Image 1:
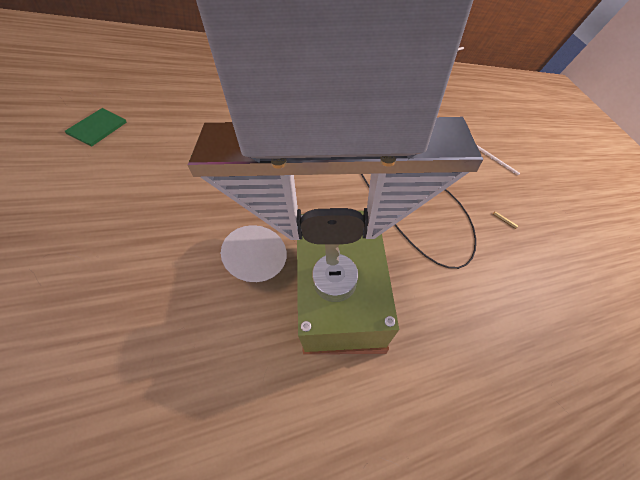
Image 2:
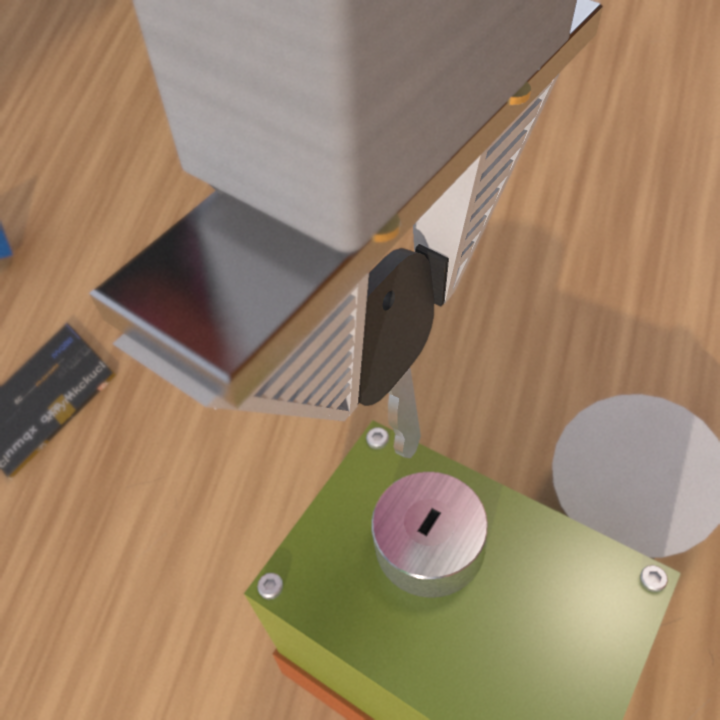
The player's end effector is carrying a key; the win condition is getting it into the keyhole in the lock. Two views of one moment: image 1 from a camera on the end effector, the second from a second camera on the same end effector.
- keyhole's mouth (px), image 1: [335, 273]
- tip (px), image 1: [332, 263]
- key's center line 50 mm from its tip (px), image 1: [332, 220]
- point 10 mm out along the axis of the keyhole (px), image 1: [335, 266]
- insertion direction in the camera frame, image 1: [0.04, 0.52, 0.86]
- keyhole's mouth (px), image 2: [429, 522]
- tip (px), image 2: [408, 452]
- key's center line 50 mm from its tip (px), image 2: [382, 304]
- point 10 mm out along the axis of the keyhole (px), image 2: [428, 504]
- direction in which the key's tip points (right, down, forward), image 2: [0.15, 0.66, 0.74]
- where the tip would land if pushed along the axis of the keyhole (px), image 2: [412, 505]
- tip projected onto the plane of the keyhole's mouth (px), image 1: [333, 282]
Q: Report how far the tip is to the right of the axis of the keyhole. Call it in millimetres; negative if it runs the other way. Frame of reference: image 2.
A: -4
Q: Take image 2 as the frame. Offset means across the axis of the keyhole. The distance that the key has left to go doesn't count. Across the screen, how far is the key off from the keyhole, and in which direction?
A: 4 mm to the left
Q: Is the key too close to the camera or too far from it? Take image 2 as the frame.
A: Too far
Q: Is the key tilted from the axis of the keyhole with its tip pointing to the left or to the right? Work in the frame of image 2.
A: right
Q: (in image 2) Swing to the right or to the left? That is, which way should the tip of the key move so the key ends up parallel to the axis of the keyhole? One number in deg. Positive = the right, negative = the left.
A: -4
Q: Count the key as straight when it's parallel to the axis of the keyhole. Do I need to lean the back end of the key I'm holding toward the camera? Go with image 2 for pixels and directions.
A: Yes.
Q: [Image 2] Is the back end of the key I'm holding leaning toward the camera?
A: No.
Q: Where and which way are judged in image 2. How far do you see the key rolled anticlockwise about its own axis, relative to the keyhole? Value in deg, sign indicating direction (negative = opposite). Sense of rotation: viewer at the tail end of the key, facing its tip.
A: -3
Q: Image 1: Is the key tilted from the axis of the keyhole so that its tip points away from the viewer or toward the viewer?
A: away
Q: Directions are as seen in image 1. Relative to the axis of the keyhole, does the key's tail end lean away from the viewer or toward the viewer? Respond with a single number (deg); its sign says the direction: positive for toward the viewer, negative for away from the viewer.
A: 5
